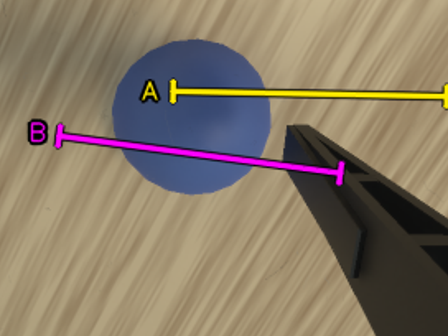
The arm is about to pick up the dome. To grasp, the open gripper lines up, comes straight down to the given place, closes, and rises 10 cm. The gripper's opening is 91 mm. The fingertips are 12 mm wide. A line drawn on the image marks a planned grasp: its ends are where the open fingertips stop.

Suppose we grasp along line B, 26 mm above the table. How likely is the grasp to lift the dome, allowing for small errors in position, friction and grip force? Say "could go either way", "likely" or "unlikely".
unlikely
